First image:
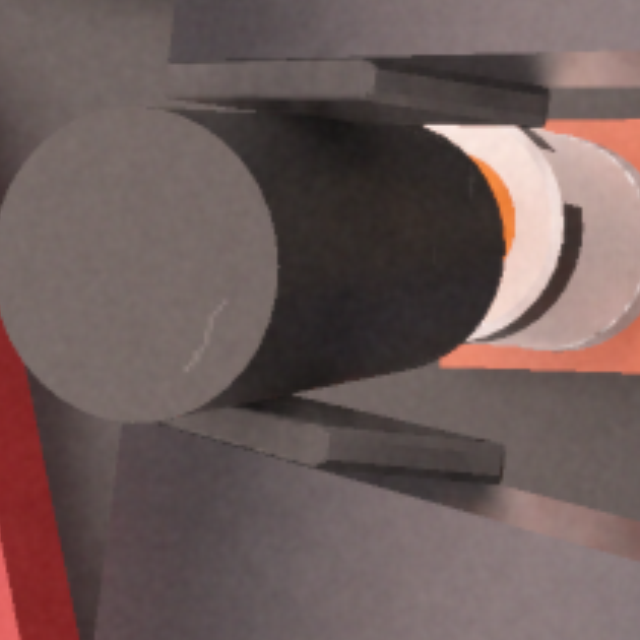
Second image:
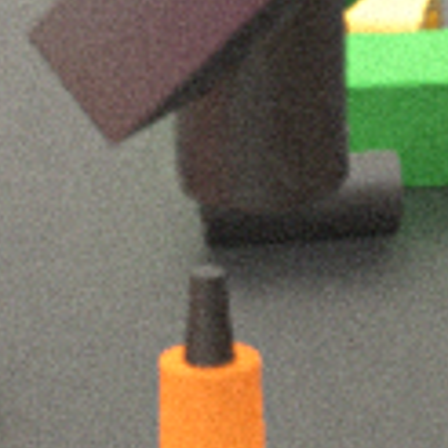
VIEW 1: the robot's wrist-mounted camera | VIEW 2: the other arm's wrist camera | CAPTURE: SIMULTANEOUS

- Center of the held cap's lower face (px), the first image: x=385, y=245
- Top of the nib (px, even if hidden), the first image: x=342, y=204
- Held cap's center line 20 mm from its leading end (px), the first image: x=239, y=256
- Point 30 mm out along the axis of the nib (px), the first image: x=120, y=163
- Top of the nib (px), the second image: x=207, y=271
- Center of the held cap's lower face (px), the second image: x=263, y=180
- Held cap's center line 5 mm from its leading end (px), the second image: x=260, y=116
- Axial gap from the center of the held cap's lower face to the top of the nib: 9 mm
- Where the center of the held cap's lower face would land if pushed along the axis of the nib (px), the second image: x=264, y=287
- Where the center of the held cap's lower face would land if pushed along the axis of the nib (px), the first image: x=437, y=253
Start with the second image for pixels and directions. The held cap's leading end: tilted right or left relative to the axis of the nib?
Right
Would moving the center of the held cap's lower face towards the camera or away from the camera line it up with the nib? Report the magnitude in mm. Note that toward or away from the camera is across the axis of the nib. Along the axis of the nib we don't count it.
Away, 4 mm
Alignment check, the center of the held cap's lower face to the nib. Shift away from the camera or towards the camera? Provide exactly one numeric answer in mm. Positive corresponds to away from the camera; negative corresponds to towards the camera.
4
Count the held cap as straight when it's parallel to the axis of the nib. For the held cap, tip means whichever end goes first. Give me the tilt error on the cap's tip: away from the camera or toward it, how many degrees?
Away from the camera, 4°
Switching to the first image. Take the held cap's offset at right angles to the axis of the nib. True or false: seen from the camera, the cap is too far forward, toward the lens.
True
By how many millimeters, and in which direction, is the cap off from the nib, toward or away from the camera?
6 mm toward the camera
